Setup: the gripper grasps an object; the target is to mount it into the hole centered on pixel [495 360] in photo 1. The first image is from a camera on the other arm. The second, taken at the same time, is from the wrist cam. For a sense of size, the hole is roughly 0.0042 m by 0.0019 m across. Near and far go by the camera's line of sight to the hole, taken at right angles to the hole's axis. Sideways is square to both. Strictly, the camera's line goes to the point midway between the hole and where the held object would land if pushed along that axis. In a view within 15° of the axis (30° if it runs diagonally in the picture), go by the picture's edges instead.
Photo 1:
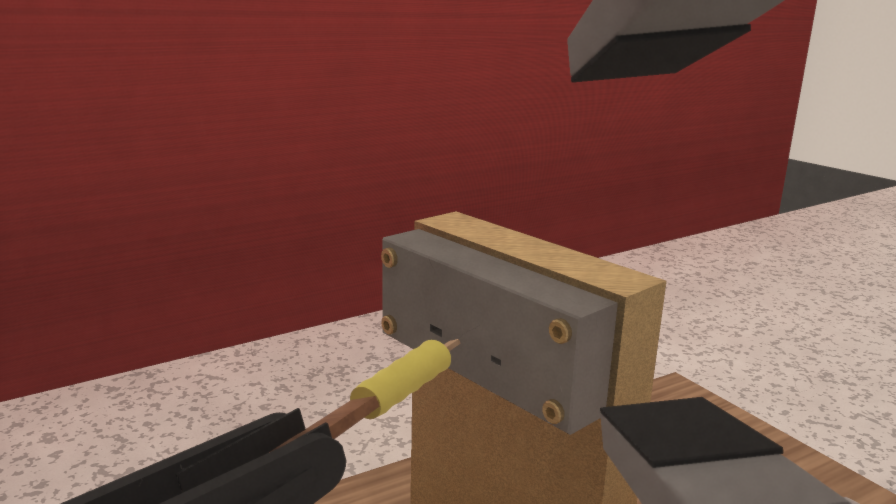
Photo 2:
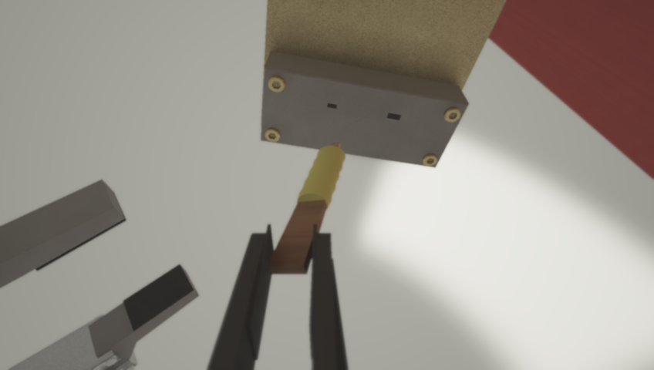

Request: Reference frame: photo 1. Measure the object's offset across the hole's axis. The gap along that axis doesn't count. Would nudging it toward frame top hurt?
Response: Yes

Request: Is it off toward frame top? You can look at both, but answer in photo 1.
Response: Yes

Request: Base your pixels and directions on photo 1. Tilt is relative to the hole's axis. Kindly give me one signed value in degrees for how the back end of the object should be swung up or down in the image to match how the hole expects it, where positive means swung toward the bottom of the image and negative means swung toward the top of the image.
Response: -9°

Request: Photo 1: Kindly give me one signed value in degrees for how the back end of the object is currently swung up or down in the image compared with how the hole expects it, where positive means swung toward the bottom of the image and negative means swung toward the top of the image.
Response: +9°

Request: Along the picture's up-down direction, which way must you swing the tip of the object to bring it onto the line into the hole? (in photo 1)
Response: Downward

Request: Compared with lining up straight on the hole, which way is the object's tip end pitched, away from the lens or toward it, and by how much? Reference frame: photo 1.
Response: Away from the lens, 8°

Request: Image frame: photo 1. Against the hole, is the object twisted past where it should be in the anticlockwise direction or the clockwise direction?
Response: anticlockwise

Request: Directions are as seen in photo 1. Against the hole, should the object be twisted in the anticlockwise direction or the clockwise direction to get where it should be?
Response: clockwise

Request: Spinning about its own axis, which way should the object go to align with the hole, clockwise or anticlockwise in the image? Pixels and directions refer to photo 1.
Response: It should go clockwise.
